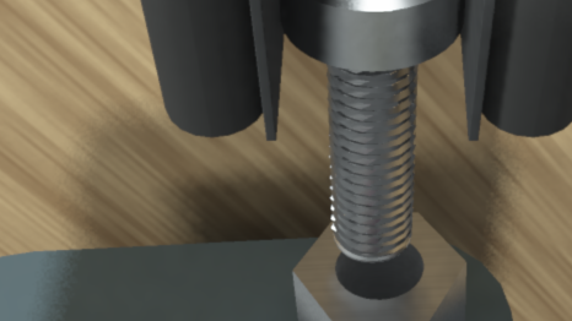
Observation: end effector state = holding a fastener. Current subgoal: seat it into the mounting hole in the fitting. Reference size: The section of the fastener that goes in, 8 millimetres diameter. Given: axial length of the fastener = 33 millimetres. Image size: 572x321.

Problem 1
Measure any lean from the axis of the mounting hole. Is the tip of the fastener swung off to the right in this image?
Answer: No.
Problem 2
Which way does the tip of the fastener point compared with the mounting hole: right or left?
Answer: Left
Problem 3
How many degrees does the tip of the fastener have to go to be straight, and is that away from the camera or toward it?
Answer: 3°, toward the camera
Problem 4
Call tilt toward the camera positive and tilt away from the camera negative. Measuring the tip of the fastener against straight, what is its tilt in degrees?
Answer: -3°
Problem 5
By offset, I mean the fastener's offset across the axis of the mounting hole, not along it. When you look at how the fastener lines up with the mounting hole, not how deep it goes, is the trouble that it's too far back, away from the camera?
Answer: Yes
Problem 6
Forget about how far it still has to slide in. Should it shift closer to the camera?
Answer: Yes
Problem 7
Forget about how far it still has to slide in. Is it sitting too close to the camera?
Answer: No
